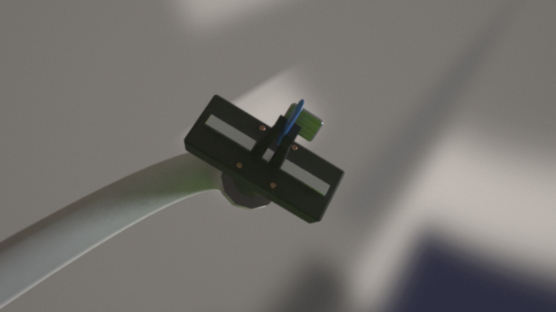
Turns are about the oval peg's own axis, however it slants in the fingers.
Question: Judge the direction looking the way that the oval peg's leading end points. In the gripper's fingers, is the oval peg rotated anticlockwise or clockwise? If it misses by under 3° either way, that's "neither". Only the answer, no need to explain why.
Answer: clockwise
